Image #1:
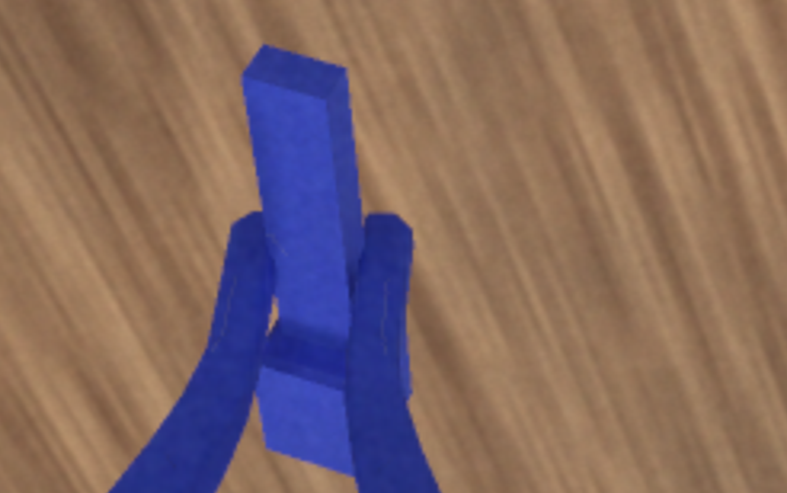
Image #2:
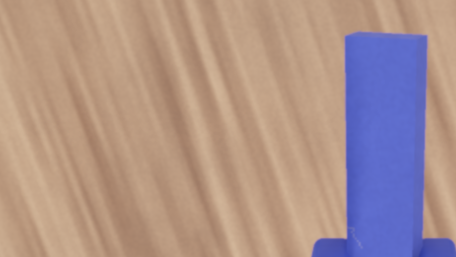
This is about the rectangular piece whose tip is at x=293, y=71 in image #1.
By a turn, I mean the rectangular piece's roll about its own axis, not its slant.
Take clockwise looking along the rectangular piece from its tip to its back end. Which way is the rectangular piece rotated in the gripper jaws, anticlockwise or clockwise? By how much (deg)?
19° clockwise

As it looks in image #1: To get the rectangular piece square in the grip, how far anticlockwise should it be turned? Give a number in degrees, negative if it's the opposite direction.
19
